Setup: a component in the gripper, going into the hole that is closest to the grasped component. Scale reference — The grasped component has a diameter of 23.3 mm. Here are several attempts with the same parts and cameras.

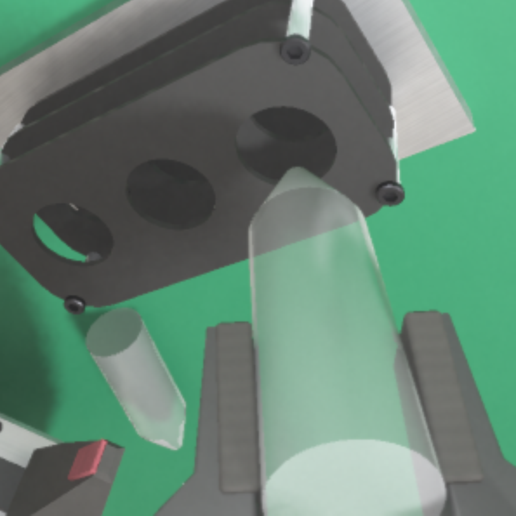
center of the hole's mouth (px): (285, 148)

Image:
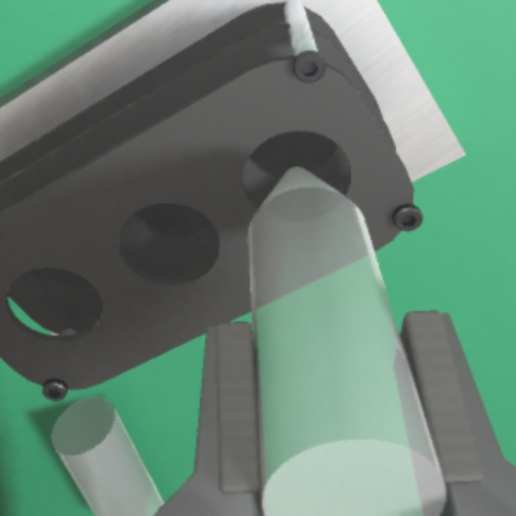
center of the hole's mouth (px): (297, 177)
